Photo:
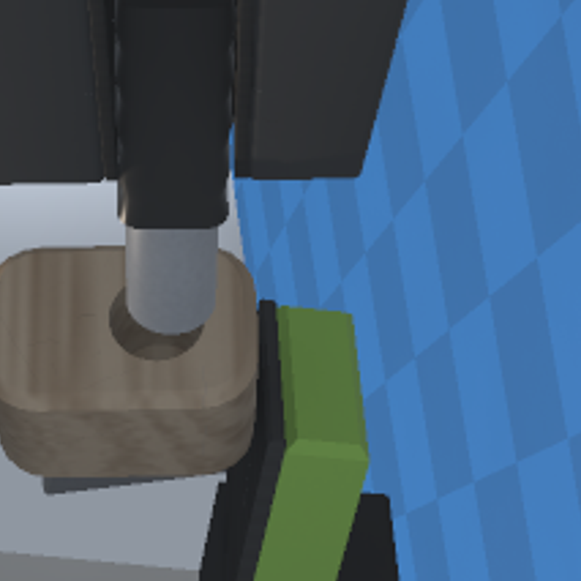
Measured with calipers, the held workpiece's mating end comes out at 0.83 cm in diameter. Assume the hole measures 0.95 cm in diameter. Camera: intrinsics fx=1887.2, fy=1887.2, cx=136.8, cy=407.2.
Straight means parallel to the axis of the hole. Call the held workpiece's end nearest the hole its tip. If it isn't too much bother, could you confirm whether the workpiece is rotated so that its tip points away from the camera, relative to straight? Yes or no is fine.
No

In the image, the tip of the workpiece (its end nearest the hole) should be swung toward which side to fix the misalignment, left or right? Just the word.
right

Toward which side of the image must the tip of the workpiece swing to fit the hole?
Right

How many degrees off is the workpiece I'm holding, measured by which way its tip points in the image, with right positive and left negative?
-2°

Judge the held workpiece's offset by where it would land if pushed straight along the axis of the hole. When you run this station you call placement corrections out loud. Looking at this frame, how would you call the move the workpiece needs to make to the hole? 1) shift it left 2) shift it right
1

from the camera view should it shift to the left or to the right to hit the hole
to the left

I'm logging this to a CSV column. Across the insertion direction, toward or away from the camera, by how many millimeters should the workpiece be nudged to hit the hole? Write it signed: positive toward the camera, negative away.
-3.3

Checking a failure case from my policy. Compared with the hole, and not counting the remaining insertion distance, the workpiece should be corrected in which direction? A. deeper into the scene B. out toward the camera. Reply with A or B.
A

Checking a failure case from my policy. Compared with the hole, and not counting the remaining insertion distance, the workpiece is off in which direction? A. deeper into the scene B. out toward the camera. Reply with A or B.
B
